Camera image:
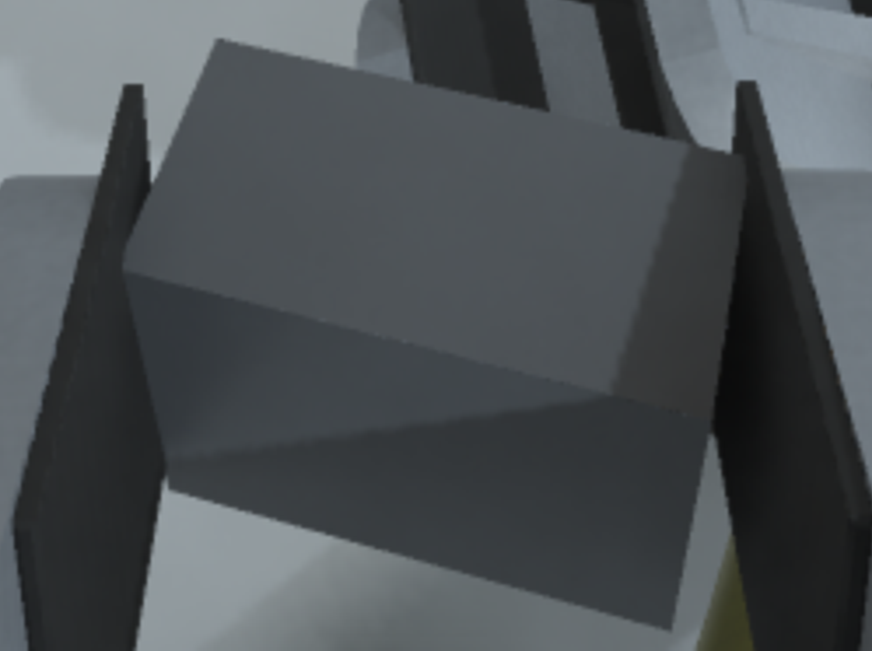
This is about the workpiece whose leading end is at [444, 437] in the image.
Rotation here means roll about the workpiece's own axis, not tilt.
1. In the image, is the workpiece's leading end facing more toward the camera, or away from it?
Away
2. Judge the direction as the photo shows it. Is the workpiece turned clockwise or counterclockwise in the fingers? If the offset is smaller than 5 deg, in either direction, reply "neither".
Clockwise
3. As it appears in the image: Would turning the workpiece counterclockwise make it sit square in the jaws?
Yes
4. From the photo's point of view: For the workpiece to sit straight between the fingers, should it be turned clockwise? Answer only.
No
